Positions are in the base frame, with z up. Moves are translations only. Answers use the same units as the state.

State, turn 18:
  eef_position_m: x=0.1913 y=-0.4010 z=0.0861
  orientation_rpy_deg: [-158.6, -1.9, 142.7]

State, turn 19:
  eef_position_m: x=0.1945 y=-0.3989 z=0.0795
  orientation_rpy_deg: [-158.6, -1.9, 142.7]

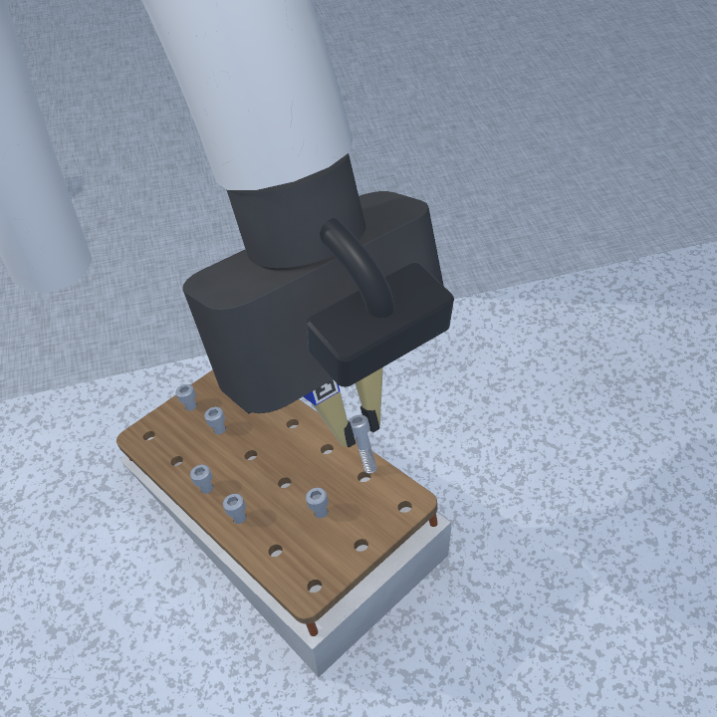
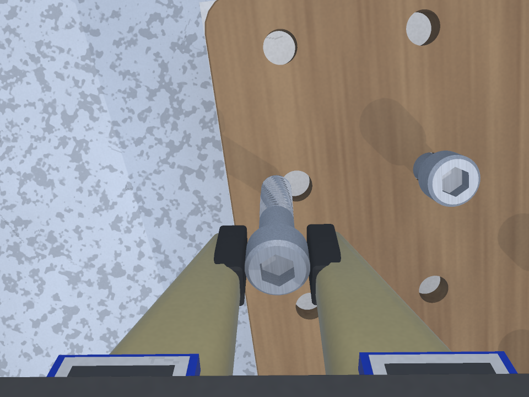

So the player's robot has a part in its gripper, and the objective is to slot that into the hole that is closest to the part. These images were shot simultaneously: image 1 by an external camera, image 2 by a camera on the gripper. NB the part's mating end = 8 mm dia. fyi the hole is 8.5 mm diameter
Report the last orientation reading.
[-158.6, -1.9, 142.7]
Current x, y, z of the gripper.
x=0.1945 y=-0.3989 z=0.0795
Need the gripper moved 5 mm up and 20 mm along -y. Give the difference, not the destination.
x=0.0000 y=-0.0200 z=0.0050
